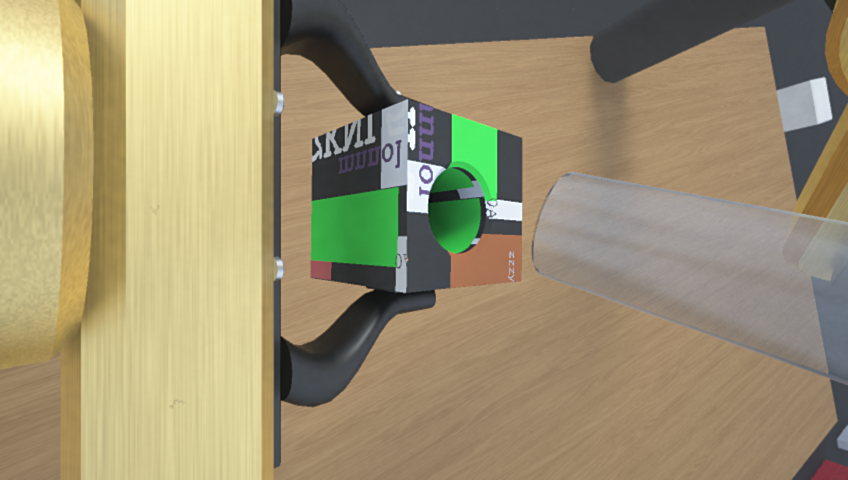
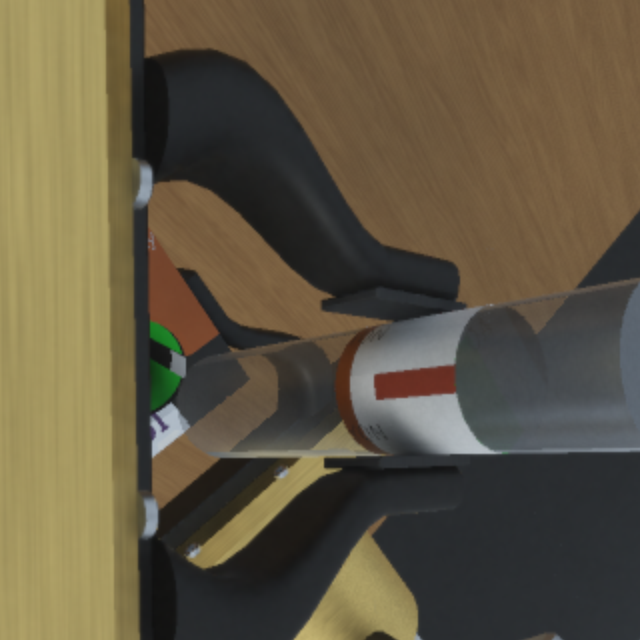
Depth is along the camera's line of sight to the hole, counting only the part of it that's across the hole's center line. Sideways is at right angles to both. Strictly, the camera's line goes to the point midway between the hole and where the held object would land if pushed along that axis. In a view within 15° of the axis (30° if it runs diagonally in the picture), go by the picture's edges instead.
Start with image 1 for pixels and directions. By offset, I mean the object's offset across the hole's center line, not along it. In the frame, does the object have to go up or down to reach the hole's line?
It has to go up in the frame.
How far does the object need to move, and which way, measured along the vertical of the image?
4.8 mm toward the top
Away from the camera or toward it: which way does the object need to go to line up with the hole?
away
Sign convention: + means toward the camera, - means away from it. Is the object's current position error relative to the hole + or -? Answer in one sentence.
The error is +.
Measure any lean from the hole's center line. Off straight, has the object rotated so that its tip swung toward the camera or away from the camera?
Toward the camera
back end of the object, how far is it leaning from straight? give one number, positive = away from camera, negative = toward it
+9°
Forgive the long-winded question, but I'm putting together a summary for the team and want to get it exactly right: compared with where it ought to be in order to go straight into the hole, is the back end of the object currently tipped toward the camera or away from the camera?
Away
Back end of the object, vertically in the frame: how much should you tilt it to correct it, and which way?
17°, up
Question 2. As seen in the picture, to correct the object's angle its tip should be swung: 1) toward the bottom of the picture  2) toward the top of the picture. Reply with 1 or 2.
1
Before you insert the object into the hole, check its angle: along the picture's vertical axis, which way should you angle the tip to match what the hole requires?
Down
